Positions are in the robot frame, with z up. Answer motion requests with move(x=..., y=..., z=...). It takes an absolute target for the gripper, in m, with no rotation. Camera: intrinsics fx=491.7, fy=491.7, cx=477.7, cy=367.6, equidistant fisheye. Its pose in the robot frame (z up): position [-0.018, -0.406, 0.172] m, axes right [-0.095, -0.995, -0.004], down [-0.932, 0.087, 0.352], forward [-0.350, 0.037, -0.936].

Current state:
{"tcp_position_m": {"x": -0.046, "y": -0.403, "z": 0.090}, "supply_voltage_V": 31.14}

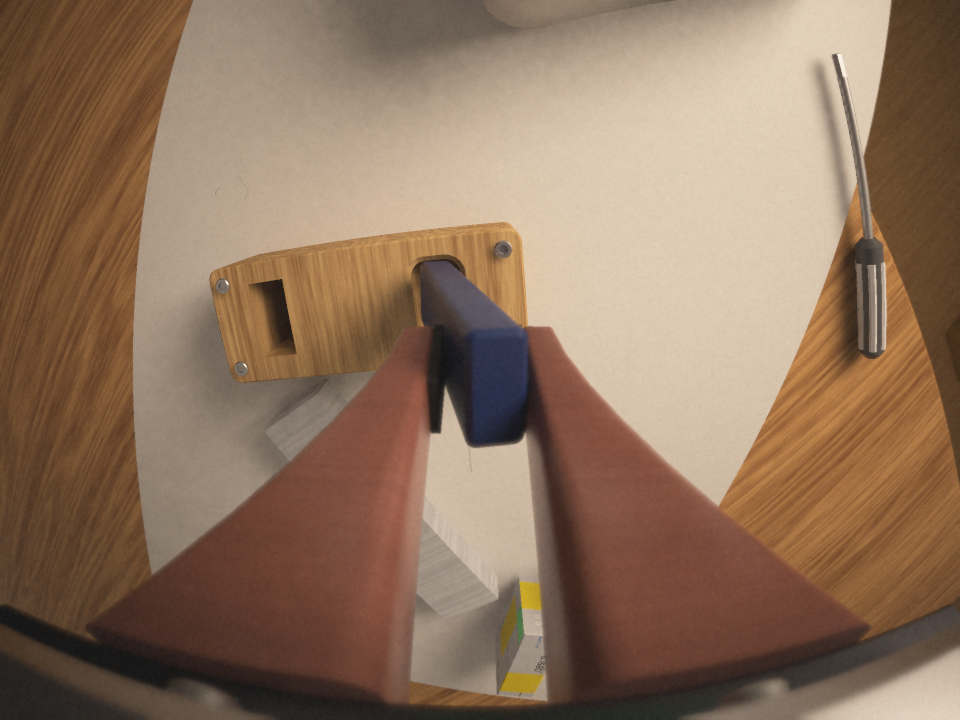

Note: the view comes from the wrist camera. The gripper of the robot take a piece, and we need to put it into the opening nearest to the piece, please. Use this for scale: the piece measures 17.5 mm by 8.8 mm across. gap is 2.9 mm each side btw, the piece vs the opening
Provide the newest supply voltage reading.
31.14 V
